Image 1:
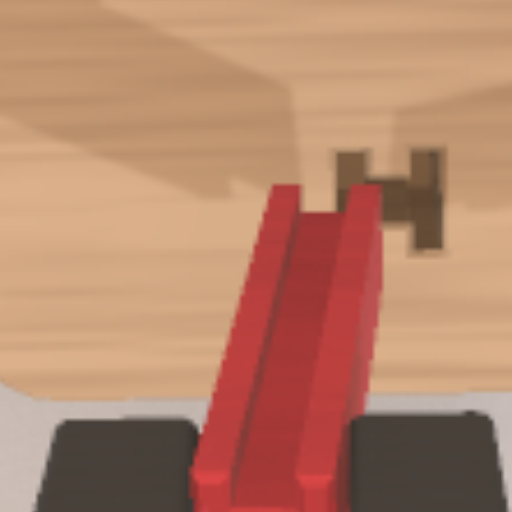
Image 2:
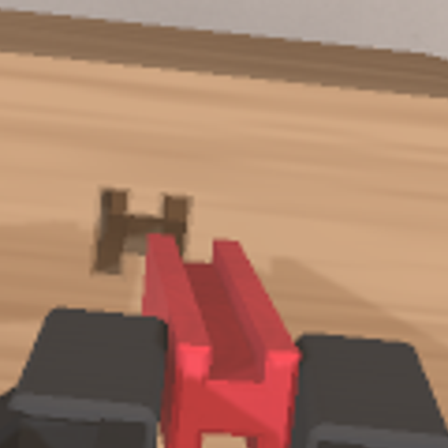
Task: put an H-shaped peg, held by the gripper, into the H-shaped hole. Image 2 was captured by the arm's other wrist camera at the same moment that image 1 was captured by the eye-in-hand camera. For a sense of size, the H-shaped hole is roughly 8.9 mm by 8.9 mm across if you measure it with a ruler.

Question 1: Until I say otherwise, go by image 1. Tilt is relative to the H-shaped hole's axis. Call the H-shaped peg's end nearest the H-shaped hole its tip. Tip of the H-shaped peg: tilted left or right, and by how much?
Right by 5°
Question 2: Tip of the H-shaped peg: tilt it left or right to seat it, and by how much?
Left by 5°
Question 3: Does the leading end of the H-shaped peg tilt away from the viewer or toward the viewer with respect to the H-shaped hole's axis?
toward
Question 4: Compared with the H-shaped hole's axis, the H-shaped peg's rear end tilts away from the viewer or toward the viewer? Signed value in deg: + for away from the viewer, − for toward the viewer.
8
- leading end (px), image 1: [328, 232]
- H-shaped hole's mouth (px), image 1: [389, 202]
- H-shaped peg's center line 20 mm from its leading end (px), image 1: [304, 345]
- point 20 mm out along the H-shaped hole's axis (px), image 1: [397, 271]
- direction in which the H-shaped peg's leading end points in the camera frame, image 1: [0.11, -0.34, 0.93]
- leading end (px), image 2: [188, 280]
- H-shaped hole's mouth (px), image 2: [141, 237]
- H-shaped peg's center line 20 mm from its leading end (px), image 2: [205, 327]
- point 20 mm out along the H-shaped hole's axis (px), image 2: [128, 303]
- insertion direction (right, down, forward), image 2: [0.01, -0.32, 0.95]
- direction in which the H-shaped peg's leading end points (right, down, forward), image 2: [-0.09, -0.19, 0.98]
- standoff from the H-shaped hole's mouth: 10.5 mm
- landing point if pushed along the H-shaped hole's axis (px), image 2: [192, 247]
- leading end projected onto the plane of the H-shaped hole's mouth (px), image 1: [328, 198]
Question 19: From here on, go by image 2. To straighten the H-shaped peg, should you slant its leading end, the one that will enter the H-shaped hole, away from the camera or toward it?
toward
